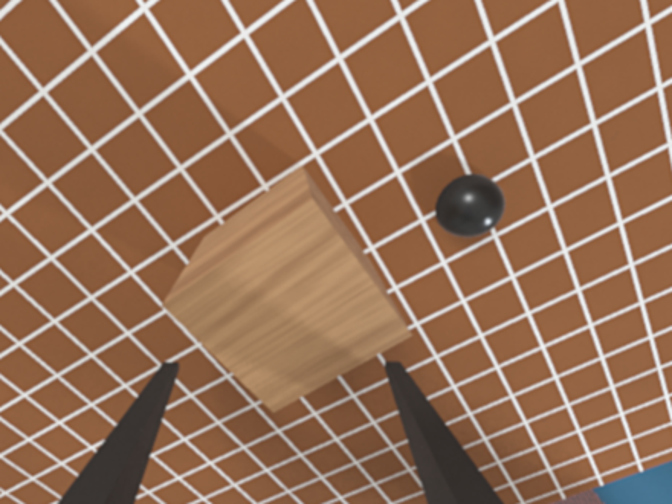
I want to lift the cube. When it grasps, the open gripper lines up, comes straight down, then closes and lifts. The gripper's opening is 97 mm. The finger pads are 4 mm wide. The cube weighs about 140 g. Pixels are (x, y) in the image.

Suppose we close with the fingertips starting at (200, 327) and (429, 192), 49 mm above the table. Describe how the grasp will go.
It's held firmly, and lifts cleanly.
